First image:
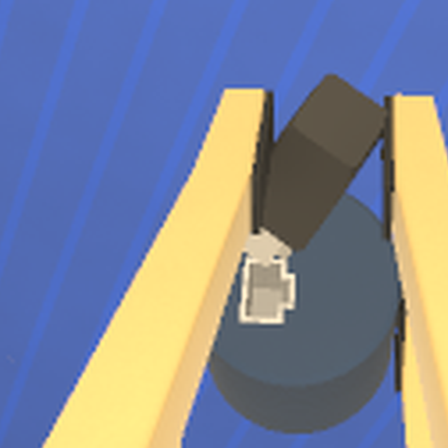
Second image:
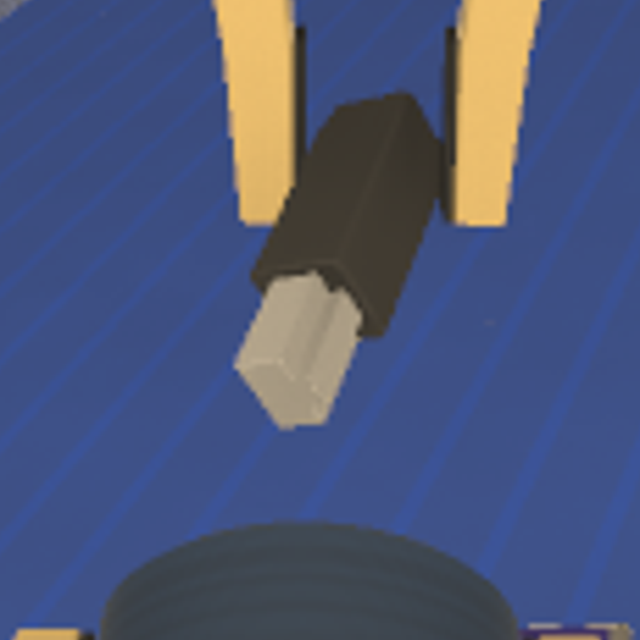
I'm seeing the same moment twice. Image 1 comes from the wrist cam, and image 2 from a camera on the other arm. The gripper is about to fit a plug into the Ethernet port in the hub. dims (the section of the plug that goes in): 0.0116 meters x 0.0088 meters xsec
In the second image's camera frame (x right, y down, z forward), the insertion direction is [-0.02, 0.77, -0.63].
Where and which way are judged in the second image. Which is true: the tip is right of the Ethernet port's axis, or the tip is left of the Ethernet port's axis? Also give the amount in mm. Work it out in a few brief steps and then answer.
Tip at (279, 395), Ethernet port at (247, 614)
Gap along the axis ≈ 30.7 mm
Pushed straight in, it lands at (269, 611)
Its miss has a component of 21.1 px right
Scale that way ≈ 9.16 px/mm
Offset = 21.1 / 9.16 = 2.3 mm
Final answer: right, 2.3 mm

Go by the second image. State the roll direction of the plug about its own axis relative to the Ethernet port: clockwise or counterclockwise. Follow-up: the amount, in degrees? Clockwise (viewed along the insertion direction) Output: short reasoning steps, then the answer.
Across its tip, its midline runs from (249, 399) to (309, 392)
Matched to the Ethernet port, that would run from (244, 387) to (314, 404)
So it's rolled about 28° clockwise
Final answer: clockwise, 28°

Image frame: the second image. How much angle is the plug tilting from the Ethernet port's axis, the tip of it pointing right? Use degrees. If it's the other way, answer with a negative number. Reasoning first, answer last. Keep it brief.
Tip at (279, 395)
30 mm back along its center line: (351, 226)
If it were straight, that would be at (287, 220)
The difference has a component of 63.9 px right
At about 7.64 px/mm, that's 63.9 / 7.64 = 8.4 mm
Its rear end leans asin(8.4 / 30) = 16° that way, so its tip points left
Final answer: -16
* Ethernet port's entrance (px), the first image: (263, 290)
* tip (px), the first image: (268, 234)
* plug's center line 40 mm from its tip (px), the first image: (326, 143)
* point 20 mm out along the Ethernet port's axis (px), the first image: (259, 253)
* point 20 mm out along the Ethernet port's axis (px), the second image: (255, 469)
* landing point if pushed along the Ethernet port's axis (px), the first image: (274, 293)

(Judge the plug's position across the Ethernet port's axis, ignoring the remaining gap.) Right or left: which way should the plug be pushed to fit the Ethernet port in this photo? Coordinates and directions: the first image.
It should be pushed to the left.

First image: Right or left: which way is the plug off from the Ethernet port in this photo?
It's off to the right.

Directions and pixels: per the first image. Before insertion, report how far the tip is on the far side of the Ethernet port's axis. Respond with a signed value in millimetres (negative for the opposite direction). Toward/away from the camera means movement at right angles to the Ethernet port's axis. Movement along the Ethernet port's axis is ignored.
-1.1
